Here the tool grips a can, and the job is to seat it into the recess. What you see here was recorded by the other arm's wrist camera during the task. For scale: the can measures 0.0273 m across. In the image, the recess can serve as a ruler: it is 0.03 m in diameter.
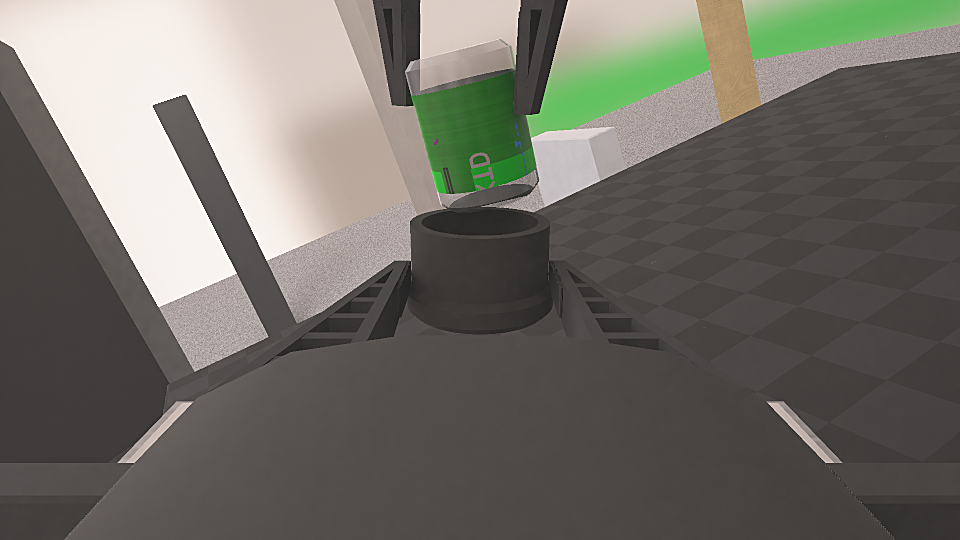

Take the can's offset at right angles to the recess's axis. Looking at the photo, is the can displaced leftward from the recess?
No
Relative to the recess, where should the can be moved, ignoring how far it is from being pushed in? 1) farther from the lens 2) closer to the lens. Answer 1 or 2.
2
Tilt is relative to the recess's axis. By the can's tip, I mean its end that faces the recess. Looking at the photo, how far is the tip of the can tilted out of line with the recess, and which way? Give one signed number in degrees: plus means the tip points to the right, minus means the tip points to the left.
13.4°
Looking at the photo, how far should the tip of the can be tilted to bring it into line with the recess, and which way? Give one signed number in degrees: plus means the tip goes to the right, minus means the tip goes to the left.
-13.4°
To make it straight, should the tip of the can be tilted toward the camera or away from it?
The tip should be tilted 3.2° toward the camera.
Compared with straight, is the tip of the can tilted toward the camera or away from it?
The tip is tilted 3.2° away from the camera.
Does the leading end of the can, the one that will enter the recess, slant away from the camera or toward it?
away
